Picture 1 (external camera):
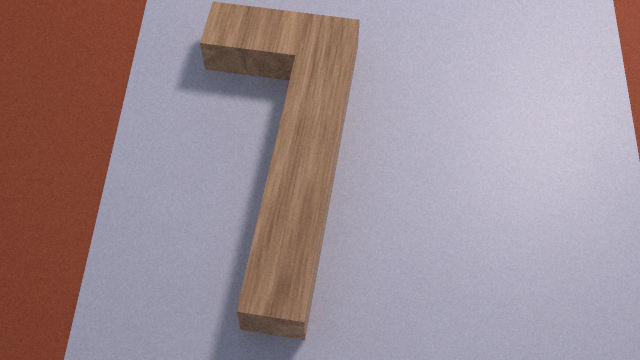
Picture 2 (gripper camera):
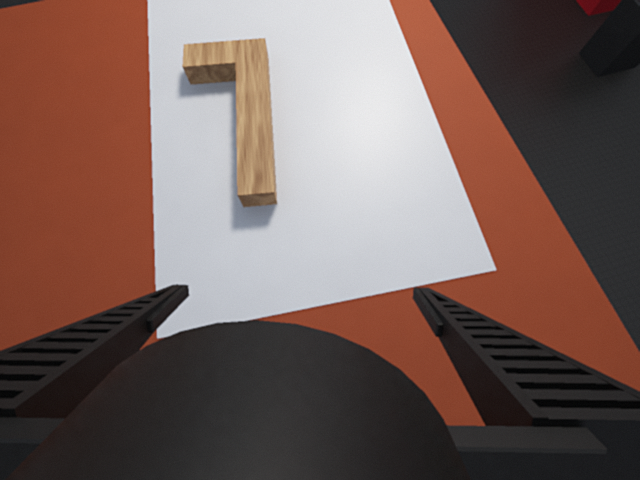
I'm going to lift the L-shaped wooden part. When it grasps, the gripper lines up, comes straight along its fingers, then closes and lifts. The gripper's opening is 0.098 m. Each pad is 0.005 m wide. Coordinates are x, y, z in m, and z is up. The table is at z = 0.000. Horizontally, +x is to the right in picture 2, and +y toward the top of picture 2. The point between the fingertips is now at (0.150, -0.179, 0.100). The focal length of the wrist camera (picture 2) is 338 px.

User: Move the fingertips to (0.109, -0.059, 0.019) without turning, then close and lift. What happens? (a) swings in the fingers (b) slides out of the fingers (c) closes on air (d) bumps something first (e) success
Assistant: e

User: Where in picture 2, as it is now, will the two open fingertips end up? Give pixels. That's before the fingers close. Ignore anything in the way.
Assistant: (195, 162) and (319, 163)

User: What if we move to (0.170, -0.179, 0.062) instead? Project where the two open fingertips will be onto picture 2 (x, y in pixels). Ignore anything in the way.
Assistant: (251, 305) and (431, 307)

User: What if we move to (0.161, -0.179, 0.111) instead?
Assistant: (204, 284) and (444, 287)

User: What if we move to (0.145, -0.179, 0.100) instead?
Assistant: (176, 290) and (399, 292)

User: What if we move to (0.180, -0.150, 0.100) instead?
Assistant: (261, 230) and (471, 232)

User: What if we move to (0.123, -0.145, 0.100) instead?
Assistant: (141, 220) and (347, 223)

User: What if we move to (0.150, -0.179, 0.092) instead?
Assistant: (196, 293) and (408, 296)

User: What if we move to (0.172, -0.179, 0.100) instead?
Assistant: (239, 289) and (463, 292)
